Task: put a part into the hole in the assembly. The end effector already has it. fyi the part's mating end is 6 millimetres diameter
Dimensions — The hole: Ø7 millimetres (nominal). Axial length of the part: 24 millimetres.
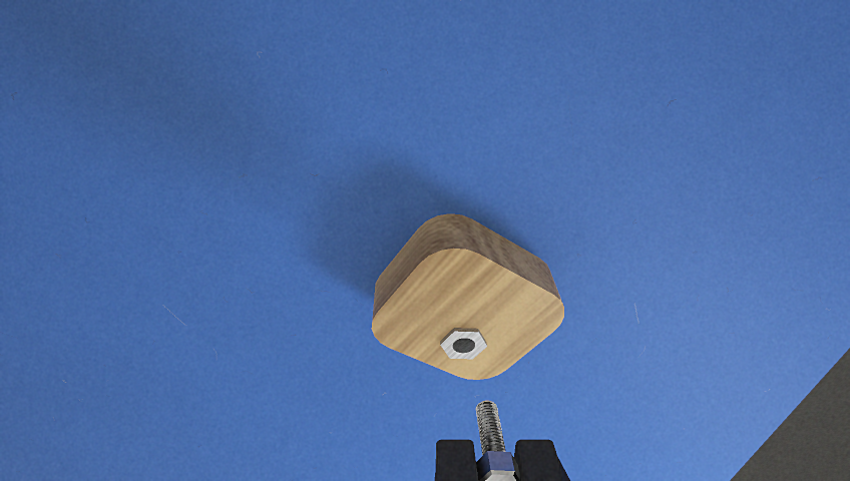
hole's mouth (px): (463, 345)
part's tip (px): (486, 407)
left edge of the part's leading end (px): (475, 409)
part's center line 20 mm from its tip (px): (497, 472)
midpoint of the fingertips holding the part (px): (493, 453)
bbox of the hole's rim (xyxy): [452, 338, 475, 353]
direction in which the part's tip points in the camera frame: [0.00, -0.43, 0.90]
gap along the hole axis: 19.6 mm
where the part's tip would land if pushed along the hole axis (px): (477, 351)
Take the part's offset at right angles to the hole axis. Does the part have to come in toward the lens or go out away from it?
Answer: in
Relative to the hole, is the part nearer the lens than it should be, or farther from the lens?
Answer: Farther
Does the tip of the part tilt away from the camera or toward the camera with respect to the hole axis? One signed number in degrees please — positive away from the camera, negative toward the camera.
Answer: 12.0
